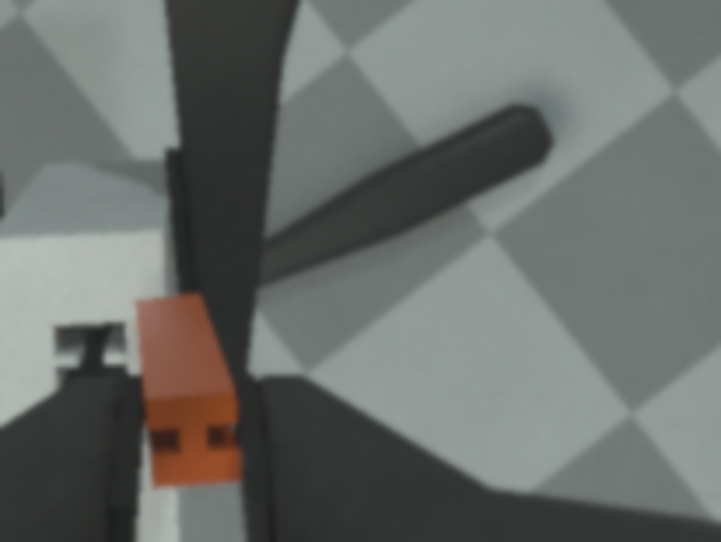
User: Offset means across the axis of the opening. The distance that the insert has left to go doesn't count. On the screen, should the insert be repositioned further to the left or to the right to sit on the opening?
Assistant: It should be repositioned further to the left.

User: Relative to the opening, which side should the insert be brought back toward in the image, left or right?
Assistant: Left

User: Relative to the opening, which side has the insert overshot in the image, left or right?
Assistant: Right

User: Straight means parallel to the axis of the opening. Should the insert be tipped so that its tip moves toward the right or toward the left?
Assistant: Its tip should move toward the right.

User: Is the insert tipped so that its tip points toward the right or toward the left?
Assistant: Its tip points toward the left.

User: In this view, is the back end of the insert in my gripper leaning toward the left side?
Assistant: No

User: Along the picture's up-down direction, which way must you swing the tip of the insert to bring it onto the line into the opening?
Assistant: Upward

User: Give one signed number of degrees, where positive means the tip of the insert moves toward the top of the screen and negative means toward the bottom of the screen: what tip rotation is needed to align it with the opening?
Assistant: 3

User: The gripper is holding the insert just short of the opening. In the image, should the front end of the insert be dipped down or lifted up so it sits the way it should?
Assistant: up

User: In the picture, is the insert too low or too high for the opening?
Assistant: It's too high in the picture.

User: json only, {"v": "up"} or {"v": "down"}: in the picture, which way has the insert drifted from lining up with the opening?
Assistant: {"v": "up"}
